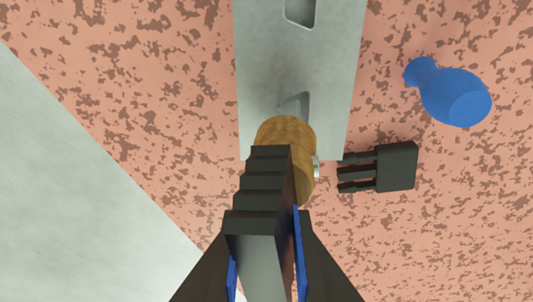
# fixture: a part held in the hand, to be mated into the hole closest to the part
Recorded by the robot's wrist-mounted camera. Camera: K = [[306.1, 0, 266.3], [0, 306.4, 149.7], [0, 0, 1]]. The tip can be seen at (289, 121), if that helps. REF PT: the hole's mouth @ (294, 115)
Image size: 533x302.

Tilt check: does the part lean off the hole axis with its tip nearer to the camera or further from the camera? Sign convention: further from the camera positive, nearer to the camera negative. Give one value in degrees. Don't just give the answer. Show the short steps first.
Tip at (289, 121)
50 mm back along its center line: (276, 189)
If it were straight, that would be at (298, 183)
The difference has a component of 3.8 px further from the camera
At about 2.13 px/mm, that's 3.8 / 2.13 = 1.8 mm
Its rear end leans asin(1.8 / 50) = 2° that way, so its tip points nearer to the camera
So: -2

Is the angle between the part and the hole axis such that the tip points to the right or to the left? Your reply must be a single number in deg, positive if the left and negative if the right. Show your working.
Tip at (289, 121)
50 mm back along its center line: (276, 189)
If it were straight, that would be at (298, 183)
The difference has a component of 22.8 px to the left
At about 2.71 px/mm, that's 22.8 / 2.71 = 8.4 mm
Its rear end leans asin(8.4 / 50) = 10° that way, so its tip points to the right
So: -10

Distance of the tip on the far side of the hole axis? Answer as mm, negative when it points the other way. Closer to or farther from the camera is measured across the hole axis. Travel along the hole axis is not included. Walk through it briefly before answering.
Tip at (289, 121), hole at (294, 115)
Gap along the axis ≈ 1.4 mm
Pushed straight in, it lands at (289, 120)
Its miss has a component of 3.8 px further from the camera
Scale that way ≈ 1.78 px/mm
Offset = 3.8 / 1.78 = 2.1 mm
So: 2.1

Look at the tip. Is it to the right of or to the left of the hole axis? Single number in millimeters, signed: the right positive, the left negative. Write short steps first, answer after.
Tip at (289, 121), hole at (294, 115)
Gap along the axis ≈ 1.4 mm
Pushed straight in, it lands at (289, 120)
Its miss has a component of 5.5 px to the left
Scale that way ≈ 1.99 px/mm
Offset = 5.5 / 1.99 = 2.8 mm
So: -2.8

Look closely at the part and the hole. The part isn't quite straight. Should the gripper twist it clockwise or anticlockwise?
clockwise

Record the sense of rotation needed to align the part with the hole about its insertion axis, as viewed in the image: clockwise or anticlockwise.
clockwise
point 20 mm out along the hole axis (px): (298, 135)
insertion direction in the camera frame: [0.00, -0.53, 0.85]
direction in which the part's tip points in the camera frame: [0.16, -0.58, 0.80]
